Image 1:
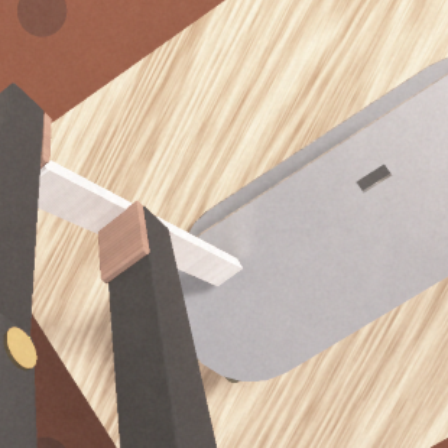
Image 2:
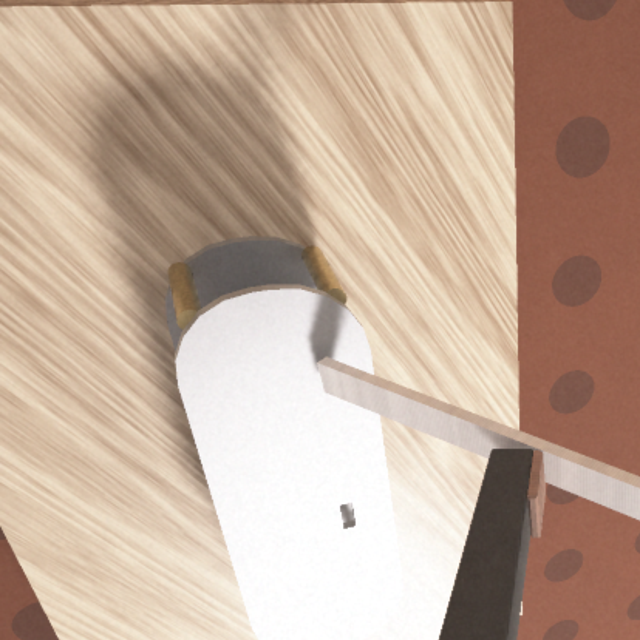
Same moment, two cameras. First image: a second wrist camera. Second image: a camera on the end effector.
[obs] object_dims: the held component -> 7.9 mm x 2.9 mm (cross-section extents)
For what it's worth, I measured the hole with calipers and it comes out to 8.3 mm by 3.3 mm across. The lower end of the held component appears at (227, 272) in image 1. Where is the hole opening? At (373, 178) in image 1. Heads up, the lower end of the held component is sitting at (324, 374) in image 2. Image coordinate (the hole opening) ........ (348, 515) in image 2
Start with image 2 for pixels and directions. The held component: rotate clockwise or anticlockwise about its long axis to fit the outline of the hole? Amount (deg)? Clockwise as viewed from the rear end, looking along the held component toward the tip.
clockwise, 3 degrees
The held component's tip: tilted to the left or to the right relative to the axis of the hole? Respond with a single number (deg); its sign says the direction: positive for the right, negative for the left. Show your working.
Tip at (324, 374)
50 mm back along its center line: (509, 447)
If it were straight, that would be at (383, 508)
The difference has a component of 145.1 px to the right
At about 5.36 px/mm, that's 145.1 / 5.36 = 27.1 mm
Its rear end leans asin(27.1 / 50) = 33° that way, so its tip points to the left
Answer: -33
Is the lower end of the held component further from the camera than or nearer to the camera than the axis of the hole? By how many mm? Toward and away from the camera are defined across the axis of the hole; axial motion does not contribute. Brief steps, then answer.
Image 2: tip at (324, 374), hole at (348, 515)
Image 1: tip at (227, 272), hole at (373, 178)
Let g be the gap along the axis, d the offset away from image 2's camera, and s the offset to the right in image 2
s ≈ 7.0 mm
In image 2 it looks -31.3 mm out along the axis: 0.65 g + 0.76 d - 0.02 s = -31.3
In image 1 it looks -42.7 mm across the axis (right is positive): 0.94 d - 0.34 s = -42.7
Solving: g = 2.2 mm, d = -42.9 mm
Answer: nearer, 42.9 mm
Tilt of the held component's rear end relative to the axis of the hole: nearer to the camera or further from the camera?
further
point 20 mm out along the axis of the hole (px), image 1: (382, 197)
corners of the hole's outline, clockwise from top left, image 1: (355, 182), (384, 163), (392, 175), (363, 193)
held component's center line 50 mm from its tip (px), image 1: (131, 226)
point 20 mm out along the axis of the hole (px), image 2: (367, 566)
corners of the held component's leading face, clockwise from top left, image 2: (316, 362), (325, 356), (332, 385), (323, 392)
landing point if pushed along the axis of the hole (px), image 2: (322, 369)
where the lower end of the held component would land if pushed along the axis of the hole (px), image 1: (228, 269)
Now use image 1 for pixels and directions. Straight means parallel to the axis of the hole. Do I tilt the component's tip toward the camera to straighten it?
Yes.
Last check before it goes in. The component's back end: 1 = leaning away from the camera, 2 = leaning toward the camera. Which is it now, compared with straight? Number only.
2
